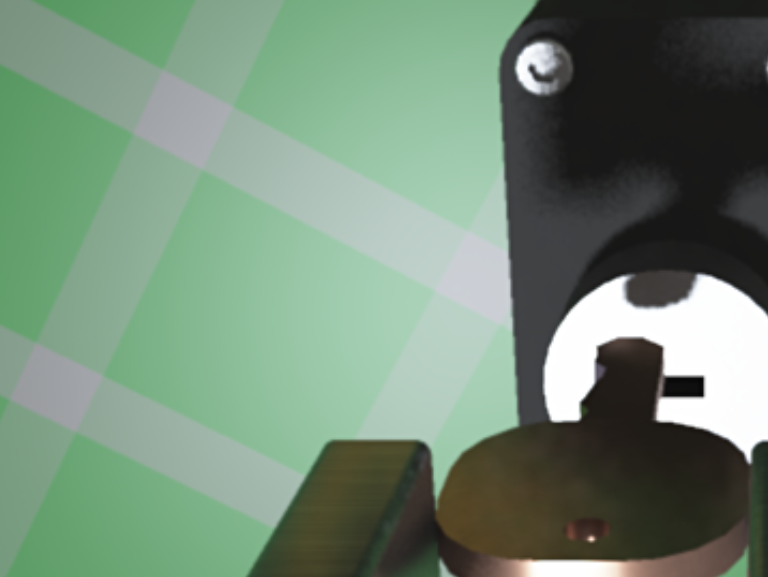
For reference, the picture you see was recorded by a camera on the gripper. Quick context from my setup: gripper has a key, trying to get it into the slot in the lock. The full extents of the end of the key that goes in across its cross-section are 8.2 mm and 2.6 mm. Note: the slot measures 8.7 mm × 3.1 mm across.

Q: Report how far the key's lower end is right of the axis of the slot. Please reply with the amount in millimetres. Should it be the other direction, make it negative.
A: -5
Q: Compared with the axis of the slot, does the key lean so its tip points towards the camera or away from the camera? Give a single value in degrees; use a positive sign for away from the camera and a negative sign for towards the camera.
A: 0
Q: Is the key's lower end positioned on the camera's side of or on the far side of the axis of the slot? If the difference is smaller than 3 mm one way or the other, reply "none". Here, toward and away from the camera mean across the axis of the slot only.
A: camera's side
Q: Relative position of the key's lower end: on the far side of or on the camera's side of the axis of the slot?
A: camera's side
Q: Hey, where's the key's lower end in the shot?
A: (630, 346)
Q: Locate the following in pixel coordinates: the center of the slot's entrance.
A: (668, 386)
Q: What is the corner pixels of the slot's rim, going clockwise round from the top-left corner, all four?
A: (631, 374), (705, 374), (705, 398), (632, 398)
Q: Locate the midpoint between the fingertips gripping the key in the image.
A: (594, 531)
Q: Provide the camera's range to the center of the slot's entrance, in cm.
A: 19.0 cm
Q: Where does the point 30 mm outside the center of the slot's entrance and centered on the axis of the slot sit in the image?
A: (651, 508)
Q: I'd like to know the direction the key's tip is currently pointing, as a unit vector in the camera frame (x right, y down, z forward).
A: [0.00, -0.32, 0.95]
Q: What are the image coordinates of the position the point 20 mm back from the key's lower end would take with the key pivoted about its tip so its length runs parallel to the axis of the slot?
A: (614, 422)
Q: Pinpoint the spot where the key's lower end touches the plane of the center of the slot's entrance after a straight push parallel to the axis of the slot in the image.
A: (635, 322)
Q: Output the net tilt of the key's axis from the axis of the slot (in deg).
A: 0
